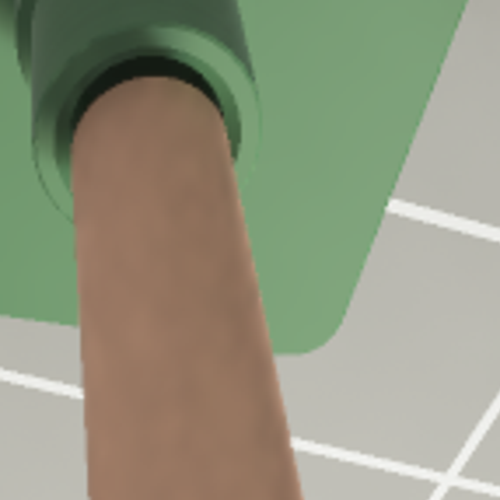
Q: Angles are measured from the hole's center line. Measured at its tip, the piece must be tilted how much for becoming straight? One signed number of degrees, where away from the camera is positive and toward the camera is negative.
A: -2°
